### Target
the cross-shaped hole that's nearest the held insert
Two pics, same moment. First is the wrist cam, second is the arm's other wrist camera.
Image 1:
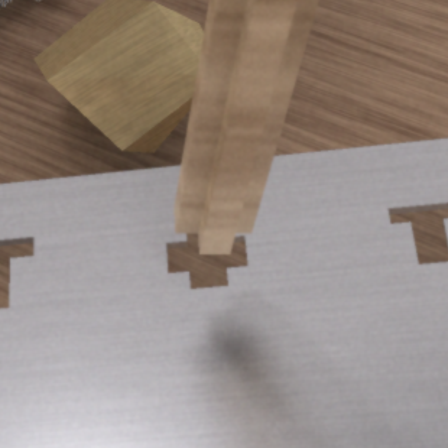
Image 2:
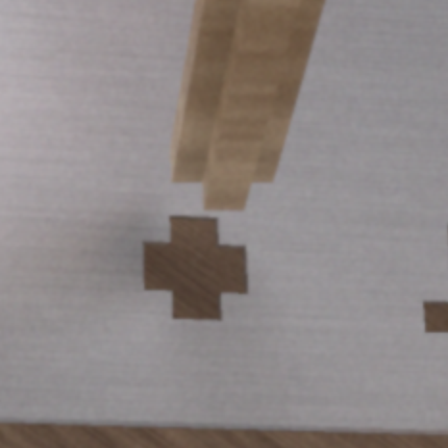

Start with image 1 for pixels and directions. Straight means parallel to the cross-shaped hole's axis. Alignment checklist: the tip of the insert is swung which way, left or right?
left

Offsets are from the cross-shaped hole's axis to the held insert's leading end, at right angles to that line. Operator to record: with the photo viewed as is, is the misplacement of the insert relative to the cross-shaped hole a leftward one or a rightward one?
Rightward

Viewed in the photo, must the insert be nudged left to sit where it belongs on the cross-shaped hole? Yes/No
Yes

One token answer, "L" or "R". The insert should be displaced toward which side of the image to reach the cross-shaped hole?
L

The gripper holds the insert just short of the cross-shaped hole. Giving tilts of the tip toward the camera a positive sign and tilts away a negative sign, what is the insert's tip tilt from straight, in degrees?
-9.7°

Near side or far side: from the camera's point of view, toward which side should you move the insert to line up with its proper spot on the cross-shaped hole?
Far side

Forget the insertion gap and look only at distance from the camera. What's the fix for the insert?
Move it away from the camera.

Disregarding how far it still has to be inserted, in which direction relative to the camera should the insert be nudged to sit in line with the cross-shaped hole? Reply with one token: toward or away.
away
